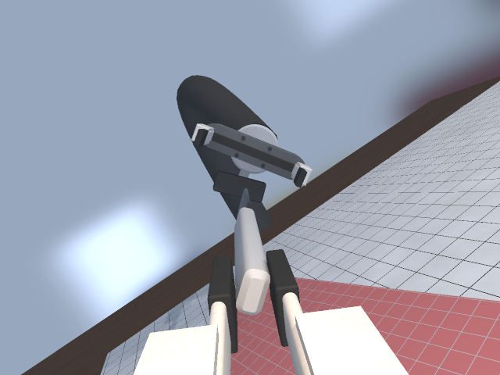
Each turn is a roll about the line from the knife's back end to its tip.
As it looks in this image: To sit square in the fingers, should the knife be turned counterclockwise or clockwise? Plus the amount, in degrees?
Counterclockwise, 22 degrees
